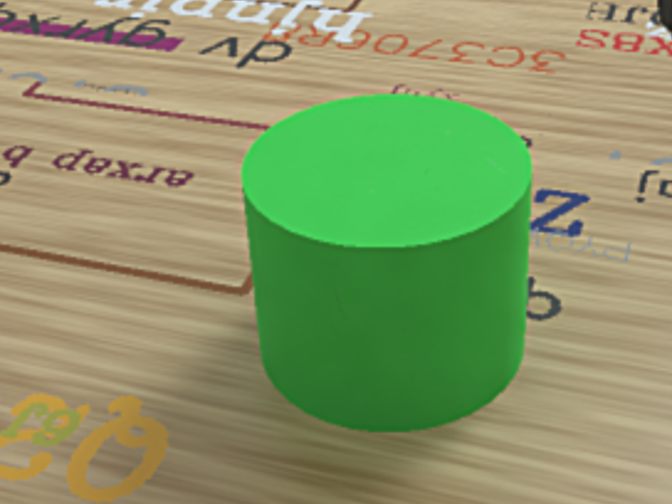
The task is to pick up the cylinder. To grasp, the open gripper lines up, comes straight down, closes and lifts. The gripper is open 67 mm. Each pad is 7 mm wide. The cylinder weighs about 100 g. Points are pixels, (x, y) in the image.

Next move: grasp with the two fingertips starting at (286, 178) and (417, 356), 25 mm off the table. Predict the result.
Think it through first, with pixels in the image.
Way in: clear.
The fingers overlap it by 19 mm from their tips.
Width at the pads: 55 mm
Once gripped, the pads press on it about 15° from head-on.
Weight: about 100 g
Center of mass: (389, 253), 10 mm horizontally from the middle of where it's gripped
The pads can hold that.
Answer: It's held firmly, and lifts cleanly.
